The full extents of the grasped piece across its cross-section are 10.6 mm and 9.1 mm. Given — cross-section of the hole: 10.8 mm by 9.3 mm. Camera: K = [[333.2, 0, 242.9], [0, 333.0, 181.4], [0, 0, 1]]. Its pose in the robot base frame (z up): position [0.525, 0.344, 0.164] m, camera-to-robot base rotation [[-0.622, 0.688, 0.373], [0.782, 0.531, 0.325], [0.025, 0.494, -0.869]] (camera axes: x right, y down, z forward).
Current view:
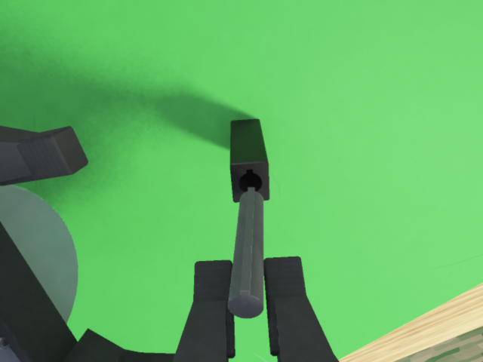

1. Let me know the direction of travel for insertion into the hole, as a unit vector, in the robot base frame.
[0.00, 0.00, -1.00]
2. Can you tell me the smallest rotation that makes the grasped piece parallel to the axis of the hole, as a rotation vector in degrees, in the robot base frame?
[-3, -3, 0]
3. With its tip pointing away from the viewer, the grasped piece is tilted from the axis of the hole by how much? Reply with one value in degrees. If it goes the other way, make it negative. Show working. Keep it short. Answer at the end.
If it were straight, the grasped piece would be seen about 33° from end-on
It's seen about 34° from end-on
Its rear end leans 34 - 33 = 1° away from the viewer, so its tip points toward the viewer
Answer: -1
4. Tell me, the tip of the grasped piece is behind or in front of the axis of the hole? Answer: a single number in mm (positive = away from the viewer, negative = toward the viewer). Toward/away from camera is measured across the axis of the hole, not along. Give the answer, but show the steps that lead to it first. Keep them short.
Tip at (251, 200), hole at (250, 183)
Gap along the axis ≈ 7.8 mm
Pushed straight in, it lands at (250, 190)
Its miss has a component of 6.9 px away from the viewer
Scale that way ≈ 2.17 px/mm
Offset = 6.9 / 2.17 = 3.2 mm
Answer: 3.2
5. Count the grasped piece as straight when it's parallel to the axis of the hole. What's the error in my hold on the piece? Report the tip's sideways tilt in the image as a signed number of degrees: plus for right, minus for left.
5°
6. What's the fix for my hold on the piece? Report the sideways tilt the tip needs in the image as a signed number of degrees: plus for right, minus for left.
-5°
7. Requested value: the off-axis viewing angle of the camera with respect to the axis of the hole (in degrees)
30
